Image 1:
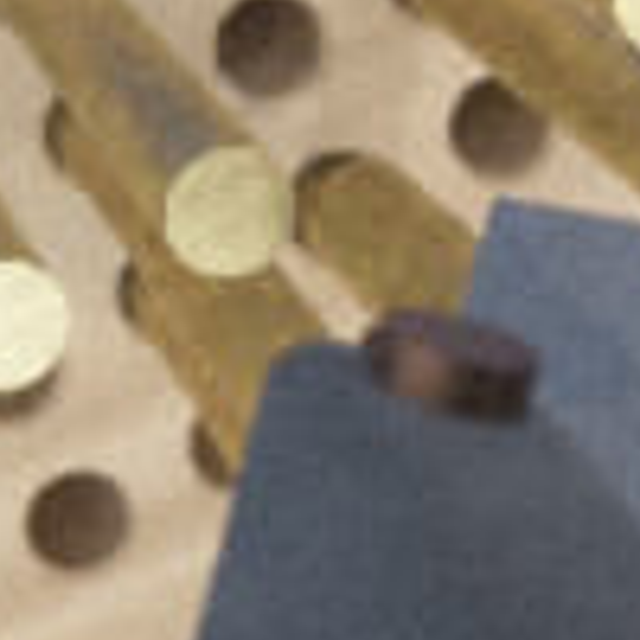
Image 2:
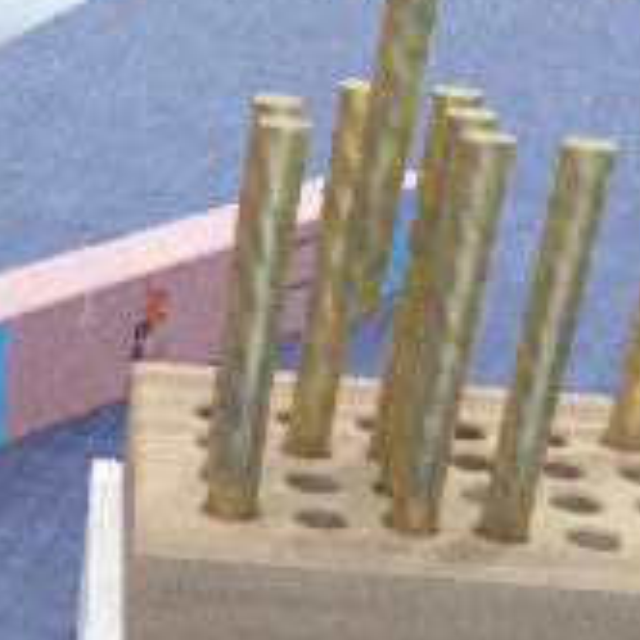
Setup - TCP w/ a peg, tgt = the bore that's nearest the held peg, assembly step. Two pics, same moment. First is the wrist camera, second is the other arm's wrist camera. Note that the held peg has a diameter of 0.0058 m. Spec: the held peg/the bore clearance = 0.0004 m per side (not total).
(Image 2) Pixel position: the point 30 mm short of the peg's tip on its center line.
(402, 52)
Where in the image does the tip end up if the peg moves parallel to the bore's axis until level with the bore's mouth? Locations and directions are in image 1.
(257, 96)
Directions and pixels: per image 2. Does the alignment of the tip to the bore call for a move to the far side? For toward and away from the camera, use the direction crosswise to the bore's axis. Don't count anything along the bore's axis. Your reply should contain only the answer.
No
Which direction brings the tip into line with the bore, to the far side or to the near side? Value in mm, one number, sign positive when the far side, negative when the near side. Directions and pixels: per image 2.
-2.7
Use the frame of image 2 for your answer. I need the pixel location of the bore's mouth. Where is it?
(313, 481)
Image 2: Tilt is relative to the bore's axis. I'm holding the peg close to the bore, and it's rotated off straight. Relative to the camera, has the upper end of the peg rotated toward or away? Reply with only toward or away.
toward
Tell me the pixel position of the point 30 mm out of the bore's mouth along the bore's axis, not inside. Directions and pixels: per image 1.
(432, 205)
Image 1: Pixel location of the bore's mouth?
(271, 46)
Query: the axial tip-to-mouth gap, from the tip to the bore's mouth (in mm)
21.7 mm
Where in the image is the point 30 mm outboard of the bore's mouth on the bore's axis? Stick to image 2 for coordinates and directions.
(352, 244)
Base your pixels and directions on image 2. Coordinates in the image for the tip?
(354, 308)
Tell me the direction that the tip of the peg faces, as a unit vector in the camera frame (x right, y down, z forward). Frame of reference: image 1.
[0.00, -0.28, 0.96]
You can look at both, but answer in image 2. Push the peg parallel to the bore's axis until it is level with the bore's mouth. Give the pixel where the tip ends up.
(326, 475)
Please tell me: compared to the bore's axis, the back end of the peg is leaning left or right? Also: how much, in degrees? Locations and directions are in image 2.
Right, 1°
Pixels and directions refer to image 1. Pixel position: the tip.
(366, 211)
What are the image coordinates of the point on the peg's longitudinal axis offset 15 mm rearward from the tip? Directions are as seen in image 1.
(448, 291)
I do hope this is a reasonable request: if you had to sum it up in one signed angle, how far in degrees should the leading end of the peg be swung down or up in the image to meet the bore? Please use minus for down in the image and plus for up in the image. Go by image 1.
+4°
